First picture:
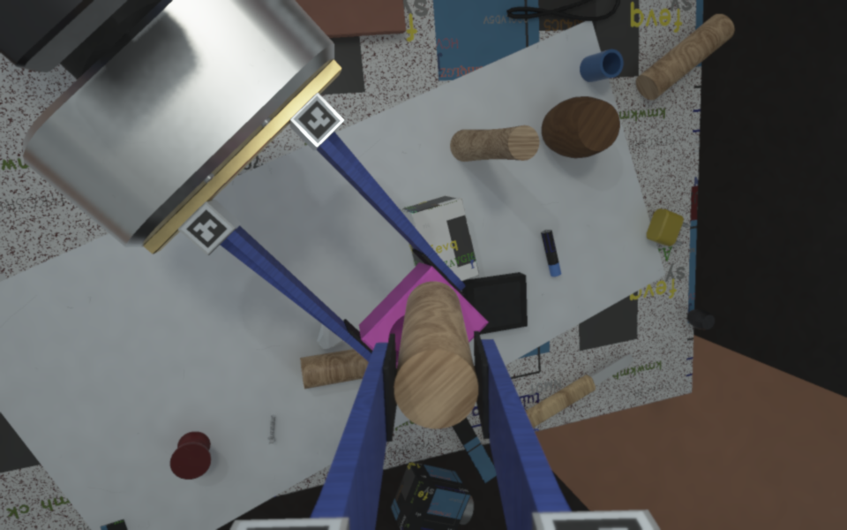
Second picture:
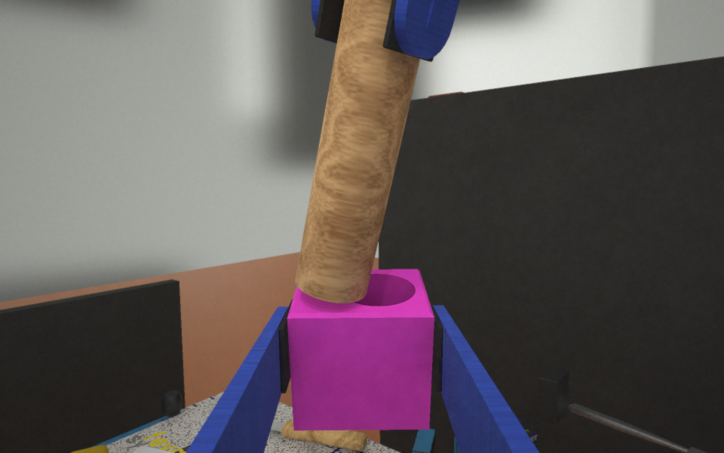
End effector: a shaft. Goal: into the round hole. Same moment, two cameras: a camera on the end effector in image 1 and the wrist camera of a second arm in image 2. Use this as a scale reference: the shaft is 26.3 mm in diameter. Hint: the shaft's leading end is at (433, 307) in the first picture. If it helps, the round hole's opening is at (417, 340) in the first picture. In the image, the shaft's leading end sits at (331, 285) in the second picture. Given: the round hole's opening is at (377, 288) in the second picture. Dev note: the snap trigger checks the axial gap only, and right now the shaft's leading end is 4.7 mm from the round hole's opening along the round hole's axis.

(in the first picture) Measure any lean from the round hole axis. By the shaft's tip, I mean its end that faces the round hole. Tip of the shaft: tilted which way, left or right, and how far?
9° to the right
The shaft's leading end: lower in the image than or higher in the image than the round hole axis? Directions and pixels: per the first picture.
Higher
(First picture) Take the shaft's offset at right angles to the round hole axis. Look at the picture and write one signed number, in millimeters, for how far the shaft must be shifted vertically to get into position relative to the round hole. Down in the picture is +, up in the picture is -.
+17 mm
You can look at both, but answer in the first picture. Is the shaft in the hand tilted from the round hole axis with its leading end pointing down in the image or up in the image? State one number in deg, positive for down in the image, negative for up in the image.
-8
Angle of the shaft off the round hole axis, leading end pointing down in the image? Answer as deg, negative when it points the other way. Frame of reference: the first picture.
-8
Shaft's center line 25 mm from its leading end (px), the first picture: (433, 322)
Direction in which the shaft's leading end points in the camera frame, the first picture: [0.01, -0.19, 0.98]
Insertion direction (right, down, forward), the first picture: [-0.14, -0.05, 0.99]
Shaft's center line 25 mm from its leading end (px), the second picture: (344, 220)
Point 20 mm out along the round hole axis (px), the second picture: (377, 239)
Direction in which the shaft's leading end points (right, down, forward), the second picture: [-0.20, 0.93, 0.30]
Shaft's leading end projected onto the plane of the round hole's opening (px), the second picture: (331, 297)
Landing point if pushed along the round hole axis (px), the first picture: (431, 306)
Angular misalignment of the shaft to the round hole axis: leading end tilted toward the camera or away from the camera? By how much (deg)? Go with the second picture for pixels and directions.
1° away
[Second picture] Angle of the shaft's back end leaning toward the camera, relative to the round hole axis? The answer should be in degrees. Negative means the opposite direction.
1
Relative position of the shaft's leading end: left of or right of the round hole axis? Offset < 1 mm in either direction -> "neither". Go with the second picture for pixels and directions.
Left
